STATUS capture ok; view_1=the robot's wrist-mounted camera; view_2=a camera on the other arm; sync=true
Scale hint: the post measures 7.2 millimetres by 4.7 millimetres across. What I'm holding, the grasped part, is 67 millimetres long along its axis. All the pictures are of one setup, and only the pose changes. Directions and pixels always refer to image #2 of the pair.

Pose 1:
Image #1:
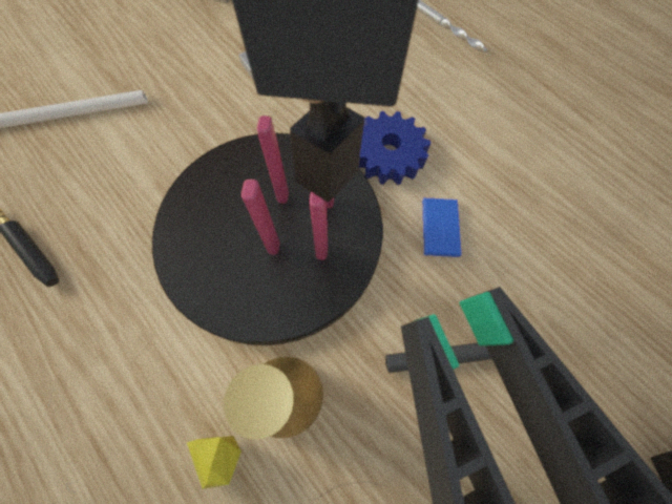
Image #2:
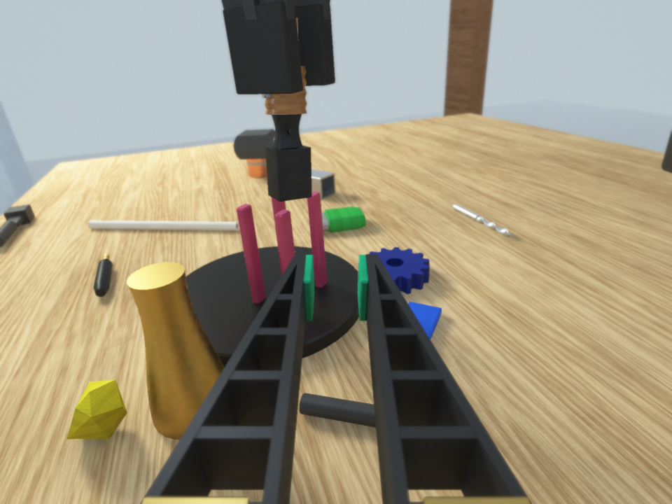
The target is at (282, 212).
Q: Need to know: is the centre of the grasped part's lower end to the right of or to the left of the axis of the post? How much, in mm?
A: Right, 4 mm

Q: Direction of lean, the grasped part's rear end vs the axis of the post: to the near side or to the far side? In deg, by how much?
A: Far side, 4 deg

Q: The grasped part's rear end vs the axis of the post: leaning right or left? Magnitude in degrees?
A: Right, 4 deg

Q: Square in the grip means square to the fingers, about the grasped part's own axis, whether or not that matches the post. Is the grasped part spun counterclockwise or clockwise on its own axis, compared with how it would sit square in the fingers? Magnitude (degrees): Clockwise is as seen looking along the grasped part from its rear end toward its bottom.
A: Clockwise, 31 deg

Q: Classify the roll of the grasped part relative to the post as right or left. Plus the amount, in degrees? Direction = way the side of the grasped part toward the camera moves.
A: Left, 31 deg

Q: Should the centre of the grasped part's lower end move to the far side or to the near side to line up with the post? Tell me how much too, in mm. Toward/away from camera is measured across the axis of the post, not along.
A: Near side, 1 mm

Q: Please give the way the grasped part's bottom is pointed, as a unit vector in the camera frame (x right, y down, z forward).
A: [0.00, 0.93, 0.37]

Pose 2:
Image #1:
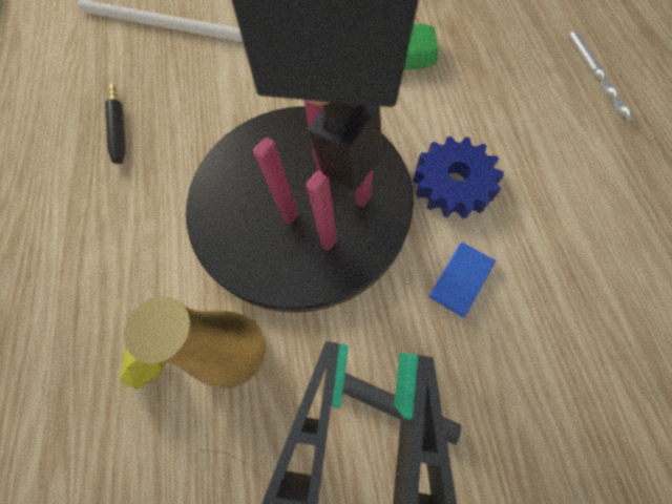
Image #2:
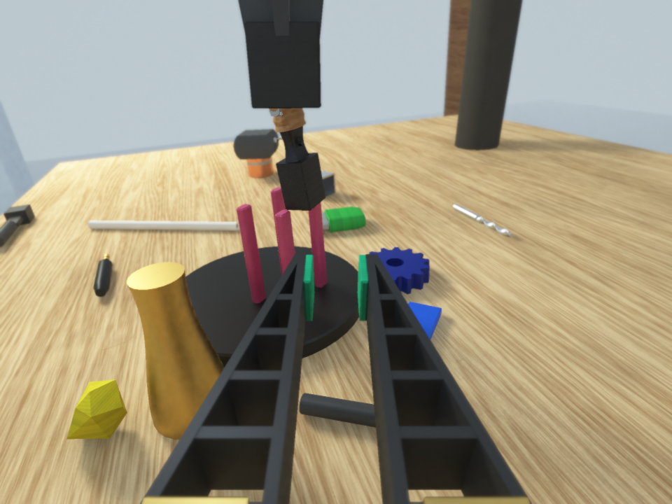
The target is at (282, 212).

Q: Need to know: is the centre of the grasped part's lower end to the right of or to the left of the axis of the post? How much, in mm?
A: Right, 11 mm

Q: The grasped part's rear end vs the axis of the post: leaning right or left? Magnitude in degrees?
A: Left, 5 deg

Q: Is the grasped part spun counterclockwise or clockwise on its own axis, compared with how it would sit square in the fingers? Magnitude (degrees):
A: Clockwise, 27 deg

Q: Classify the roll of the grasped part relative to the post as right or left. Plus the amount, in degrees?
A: Right, 3 deg

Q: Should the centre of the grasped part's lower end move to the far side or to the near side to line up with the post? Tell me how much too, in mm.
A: Near side, 5 mm

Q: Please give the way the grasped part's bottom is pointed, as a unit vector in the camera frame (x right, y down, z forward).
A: [0.15, 0.88, 0.45]

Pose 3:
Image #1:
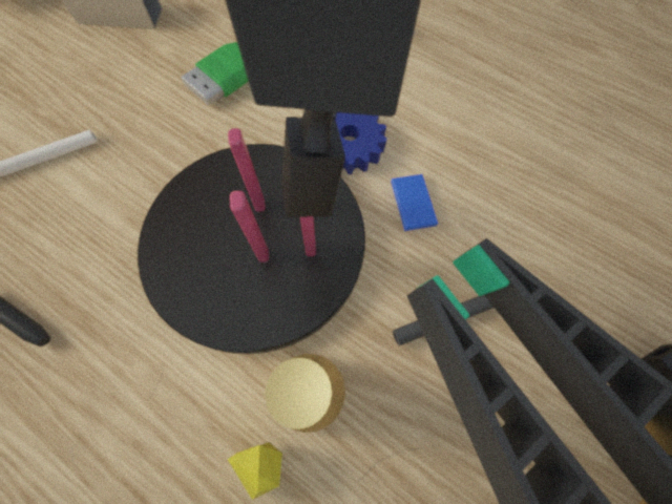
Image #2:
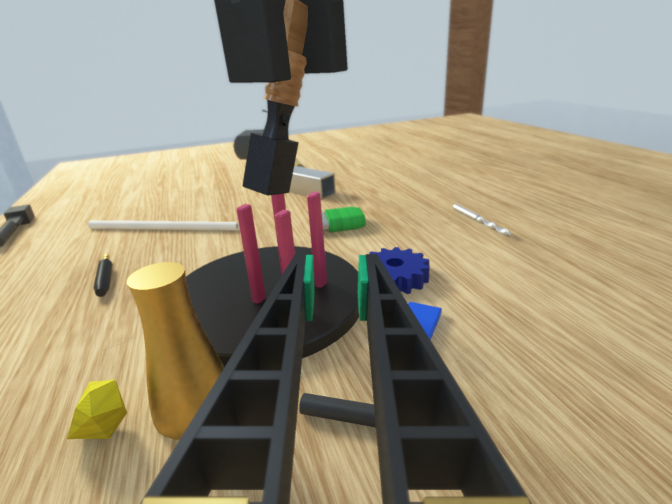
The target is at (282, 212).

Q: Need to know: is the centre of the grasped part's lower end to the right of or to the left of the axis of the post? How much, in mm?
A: Left, 5 mm

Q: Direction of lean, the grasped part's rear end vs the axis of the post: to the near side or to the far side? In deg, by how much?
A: Far side, 5 deg

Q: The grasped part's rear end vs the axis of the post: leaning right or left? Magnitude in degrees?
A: Right, 17 deg

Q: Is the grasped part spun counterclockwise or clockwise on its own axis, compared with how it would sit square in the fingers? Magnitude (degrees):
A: Counterclockwise, 13 deg

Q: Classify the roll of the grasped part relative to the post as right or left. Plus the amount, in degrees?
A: Right, 1 deg

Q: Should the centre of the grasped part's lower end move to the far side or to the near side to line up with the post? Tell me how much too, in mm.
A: Far side, 8 mm

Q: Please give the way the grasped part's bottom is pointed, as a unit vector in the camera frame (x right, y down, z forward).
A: [-0.22, 0.92, 0.32]

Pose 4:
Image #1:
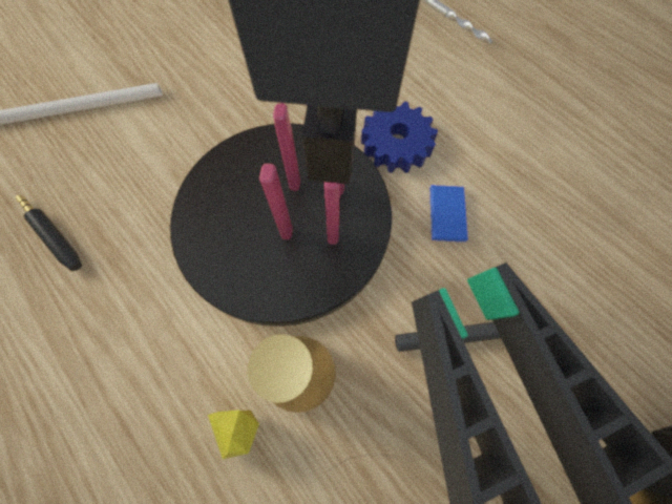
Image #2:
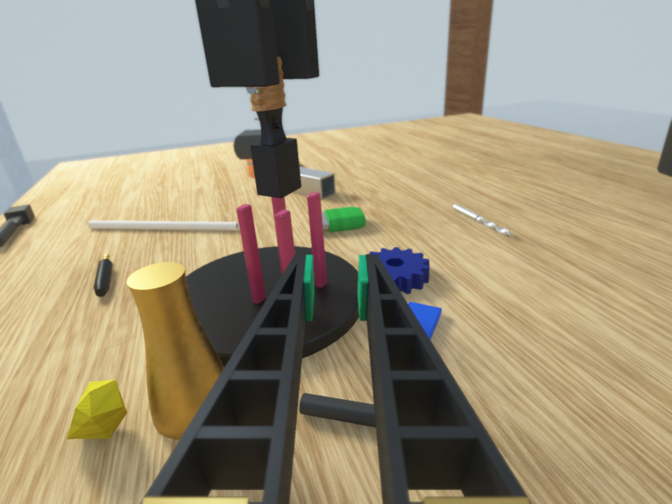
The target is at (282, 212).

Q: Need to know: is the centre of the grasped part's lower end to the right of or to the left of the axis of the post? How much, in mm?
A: 0 mm

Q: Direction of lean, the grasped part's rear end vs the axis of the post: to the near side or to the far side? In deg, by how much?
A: 0 deg

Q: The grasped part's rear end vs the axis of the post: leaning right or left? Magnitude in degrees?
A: 0 deg

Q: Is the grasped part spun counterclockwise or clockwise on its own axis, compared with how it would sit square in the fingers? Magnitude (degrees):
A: 0 deg

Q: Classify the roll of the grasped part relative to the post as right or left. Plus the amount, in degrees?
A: 0 deg

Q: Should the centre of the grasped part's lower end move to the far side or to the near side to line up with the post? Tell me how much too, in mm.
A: 0 mm

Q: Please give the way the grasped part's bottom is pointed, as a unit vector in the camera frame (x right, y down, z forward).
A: [0.06, 0.89, 0.45]

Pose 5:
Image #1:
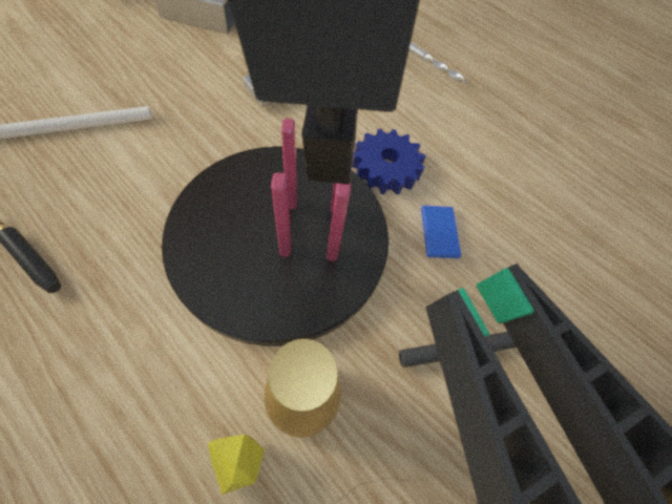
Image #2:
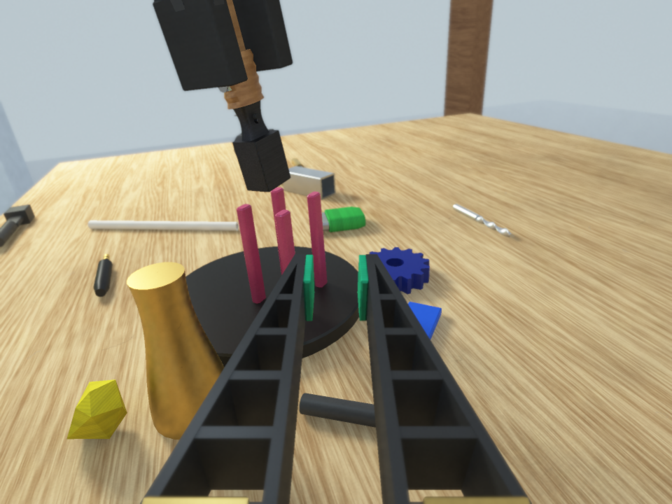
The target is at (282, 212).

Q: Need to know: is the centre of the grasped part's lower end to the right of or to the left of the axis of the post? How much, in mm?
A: Left, 4 mm

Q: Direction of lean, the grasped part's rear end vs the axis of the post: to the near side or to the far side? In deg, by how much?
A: Near side, 3 deg

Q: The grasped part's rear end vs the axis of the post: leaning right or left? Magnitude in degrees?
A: Left, 8 deg

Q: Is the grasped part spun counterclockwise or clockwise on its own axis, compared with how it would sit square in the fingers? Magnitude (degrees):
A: Clockwise, 1 deg

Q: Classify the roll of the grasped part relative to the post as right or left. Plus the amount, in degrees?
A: Left, 4 deg

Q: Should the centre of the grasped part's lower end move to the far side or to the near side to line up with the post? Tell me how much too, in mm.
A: Near side, 3 mm

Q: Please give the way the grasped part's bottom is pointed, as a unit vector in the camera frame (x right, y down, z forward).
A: [0.18, 0.84, 0.50]

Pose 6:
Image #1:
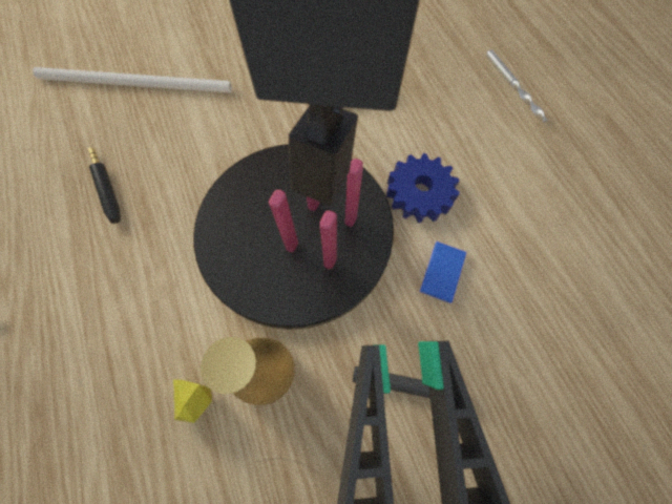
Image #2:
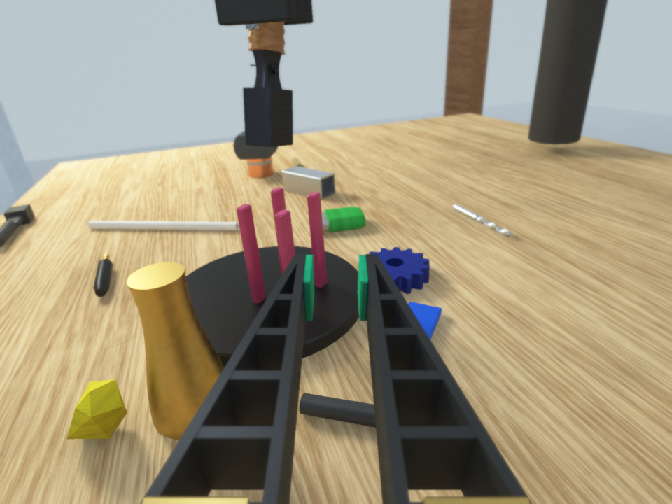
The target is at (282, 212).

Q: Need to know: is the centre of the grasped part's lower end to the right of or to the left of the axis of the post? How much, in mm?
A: Left, 2 mm

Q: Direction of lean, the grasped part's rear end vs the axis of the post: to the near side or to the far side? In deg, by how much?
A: Far side, 7 deg

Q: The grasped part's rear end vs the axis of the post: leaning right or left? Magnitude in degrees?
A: Right, 6 deg

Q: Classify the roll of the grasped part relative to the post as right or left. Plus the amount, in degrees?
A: Right, 1 deg

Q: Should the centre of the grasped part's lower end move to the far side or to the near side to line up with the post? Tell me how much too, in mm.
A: Far side, 1 mm

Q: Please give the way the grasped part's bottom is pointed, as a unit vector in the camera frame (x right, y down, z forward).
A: [-0.02, 0.95, 0.32]
